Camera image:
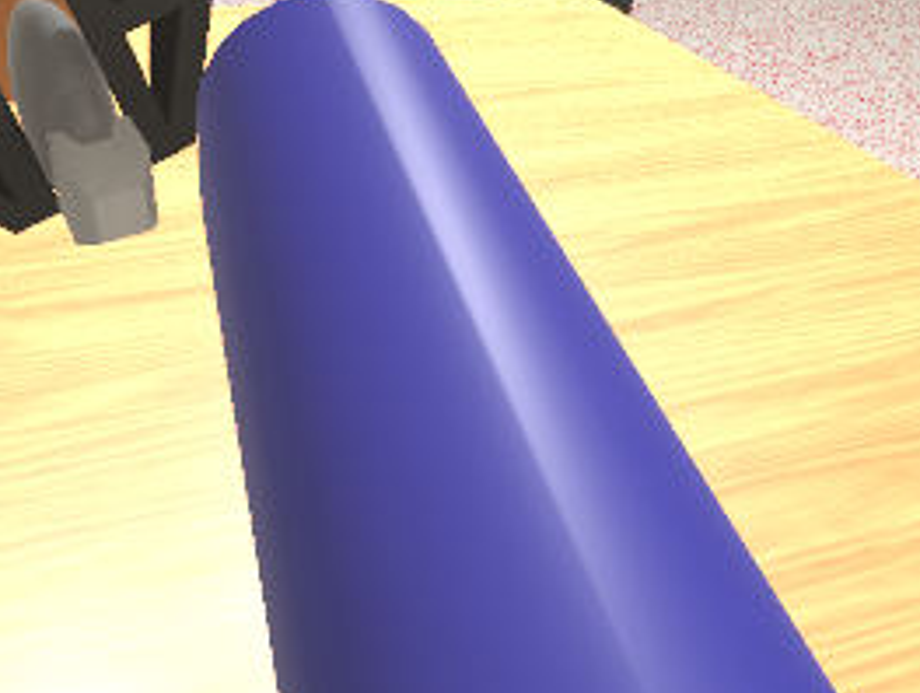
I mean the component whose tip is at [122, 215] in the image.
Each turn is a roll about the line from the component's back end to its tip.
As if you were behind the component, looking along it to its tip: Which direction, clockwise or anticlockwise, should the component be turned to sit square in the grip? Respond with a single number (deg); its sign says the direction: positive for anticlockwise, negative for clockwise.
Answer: -16
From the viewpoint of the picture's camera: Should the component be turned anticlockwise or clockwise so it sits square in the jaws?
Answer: anticlockwise
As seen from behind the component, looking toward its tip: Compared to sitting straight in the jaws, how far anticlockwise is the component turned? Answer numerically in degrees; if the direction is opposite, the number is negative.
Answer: 16
